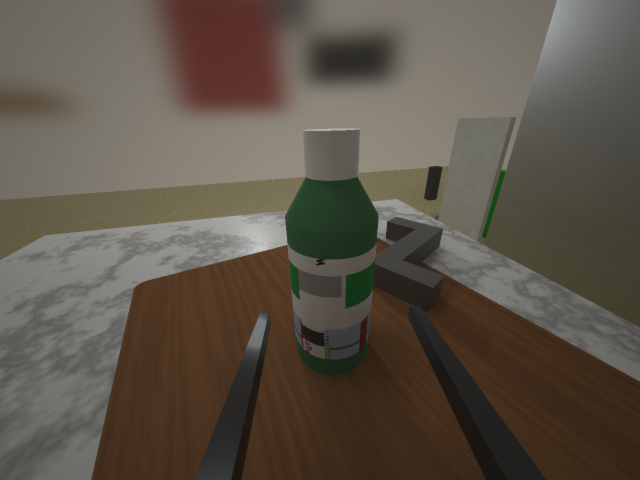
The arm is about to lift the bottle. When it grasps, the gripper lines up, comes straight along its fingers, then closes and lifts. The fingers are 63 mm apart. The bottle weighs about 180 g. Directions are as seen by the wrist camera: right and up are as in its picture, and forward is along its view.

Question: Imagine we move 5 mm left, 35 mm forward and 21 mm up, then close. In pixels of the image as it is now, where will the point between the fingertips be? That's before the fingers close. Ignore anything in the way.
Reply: (326, 261)

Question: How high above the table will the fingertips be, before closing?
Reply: 73 mm

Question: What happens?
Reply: It's held firmly, and lifts cleanly.

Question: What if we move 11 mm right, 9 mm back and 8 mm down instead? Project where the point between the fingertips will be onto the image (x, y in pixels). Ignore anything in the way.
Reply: (366, 339)

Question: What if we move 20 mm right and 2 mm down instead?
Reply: (383, 318)

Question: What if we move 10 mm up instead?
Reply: (340, 292)

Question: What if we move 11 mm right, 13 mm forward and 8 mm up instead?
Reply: (360, 290)

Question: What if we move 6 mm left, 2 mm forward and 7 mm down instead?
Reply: (327, 327)

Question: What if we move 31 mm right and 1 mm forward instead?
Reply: (408, 313)

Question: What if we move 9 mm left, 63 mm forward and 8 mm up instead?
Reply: (320, 275)
